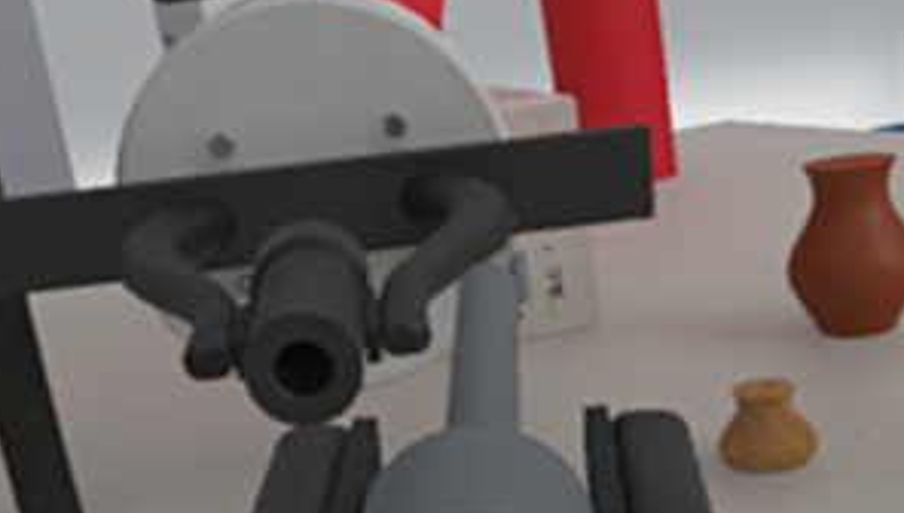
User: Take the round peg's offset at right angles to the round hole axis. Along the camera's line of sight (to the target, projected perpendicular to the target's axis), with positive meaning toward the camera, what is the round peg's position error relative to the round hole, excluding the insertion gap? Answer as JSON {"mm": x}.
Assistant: {"mm": 9.9}
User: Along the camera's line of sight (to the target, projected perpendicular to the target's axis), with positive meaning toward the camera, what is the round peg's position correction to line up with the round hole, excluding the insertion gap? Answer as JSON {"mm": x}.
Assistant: {"mm": -9.9}
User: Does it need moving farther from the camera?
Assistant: Yes.
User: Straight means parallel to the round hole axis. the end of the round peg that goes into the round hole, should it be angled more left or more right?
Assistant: left
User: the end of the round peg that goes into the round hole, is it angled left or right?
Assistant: right
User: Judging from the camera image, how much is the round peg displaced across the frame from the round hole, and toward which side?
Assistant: 23.0 mm toward the right
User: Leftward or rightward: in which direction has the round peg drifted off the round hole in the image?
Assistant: Rightward
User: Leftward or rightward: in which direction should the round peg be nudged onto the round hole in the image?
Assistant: Leftward
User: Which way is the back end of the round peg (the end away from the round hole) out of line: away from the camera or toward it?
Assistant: Away from the camera
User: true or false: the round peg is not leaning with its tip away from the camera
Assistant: true
